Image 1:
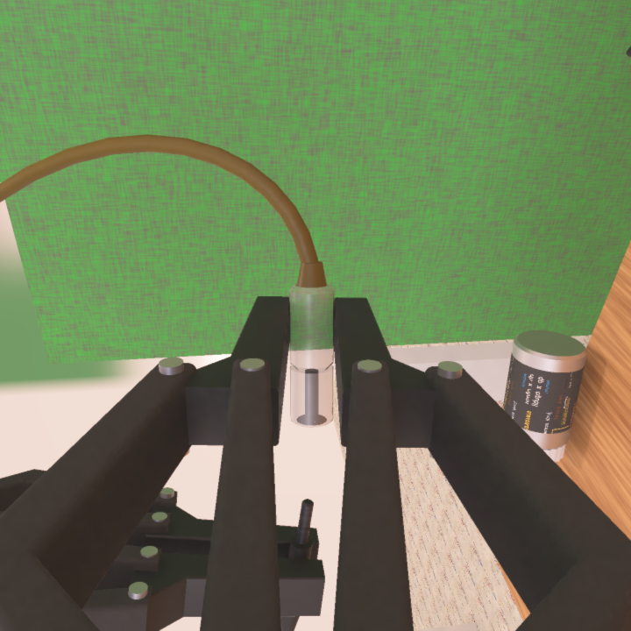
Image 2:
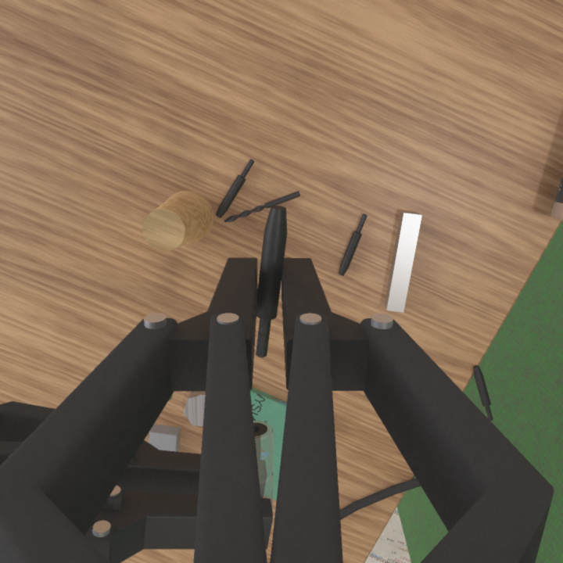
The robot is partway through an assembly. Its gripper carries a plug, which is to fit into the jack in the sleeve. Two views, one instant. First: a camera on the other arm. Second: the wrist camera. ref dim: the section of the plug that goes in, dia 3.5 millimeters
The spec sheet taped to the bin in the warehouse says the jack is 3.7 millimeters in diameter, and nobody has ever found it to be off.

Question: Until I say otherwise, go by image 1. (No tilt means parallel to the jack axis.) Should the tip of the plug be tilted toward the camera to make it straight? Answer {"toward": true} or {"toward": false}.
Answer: {"toward": false}
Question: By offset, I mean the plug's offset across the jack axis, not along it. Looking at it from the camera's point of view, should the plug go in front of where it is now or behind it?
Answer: front
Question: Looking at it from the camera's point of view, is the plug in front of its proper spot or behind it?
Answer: behind
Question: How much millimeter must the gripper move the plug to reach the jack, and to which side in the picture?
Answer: 1.0 mm to the right
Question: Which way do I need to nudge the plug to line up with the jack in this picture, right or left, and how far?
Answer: Right, 1.0 mm
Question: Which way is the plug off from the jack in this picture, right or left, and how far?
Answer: Left, 1.0 mm
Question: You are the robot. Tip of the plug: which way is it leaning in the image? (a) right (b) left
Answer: a
